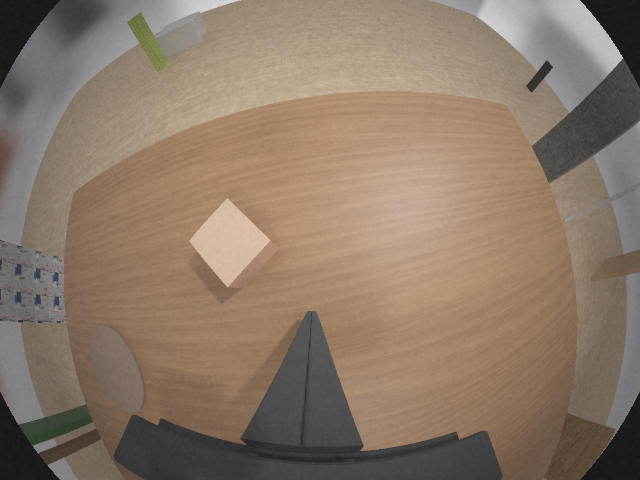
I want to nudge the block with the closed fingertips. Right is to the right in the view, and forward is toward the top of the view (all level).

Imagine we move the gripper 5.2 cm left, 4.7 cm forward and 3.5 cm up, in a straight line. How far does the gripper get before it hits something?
All the way

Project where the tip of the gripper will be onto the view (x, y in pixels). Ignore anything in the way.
(222, 240)

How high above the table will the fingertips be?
4.6 cm

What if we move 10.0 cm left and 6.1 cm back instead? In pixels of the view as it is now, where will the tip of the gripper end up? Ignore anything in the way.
(189, 380)
